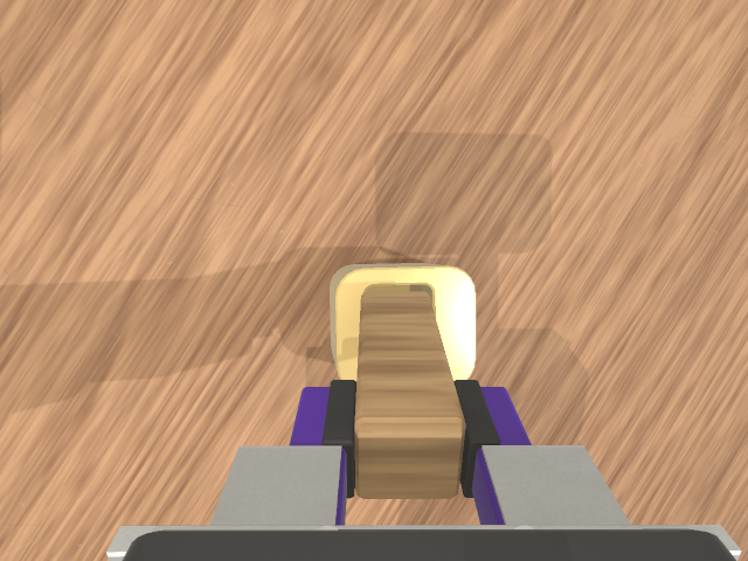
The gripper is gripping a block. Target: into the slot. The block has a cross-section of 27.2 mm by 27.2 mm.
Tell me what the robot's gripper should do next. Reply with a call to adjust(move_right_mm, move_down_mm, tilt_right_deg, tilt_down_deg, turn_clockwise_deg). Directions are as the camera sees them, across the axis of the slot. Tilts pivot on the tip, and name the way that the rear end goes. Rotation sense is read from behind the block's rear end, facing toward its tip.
adjust(4.2, 1.2, 8, -19, 0)
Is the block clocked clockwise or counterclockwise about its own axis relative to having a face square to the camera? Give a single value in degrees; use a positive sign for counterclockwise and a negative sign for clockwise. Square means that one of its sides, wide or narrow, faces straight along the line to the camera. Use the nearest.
-6.4
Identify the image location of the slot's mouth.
x=399, y=319
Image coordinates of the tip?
x=394, y=320
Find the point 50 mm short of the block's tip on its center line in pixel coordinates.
x=402, y=399
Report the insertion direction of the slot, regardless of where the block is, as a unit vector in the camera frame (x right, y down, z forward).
[-0.16, -0.07, 0.98]
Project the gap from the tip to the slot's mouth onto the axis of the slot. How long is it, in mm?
9 mm
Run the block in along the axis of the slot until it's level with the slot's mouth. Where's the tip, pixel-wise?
x=390, y=317
